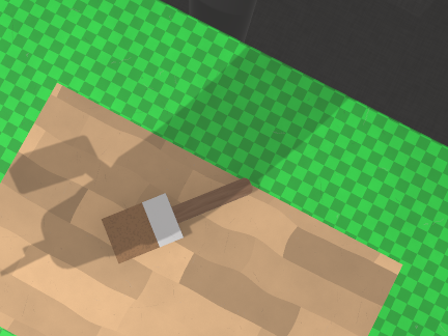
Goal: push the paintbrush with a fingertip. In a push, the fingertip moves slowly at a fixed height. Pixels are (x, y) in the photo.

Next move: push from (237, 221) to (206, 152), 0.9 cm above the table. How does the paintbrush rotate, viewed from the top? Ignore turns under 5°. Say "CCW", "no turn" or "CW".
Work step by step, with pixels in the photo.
In the photo, it goes mostly up.
The center of mass is at (167, 218).
The push's line passes right of the center of mass.
Pushing up, right of the center of mass, turns it counterclockwise.
Answer: CCW
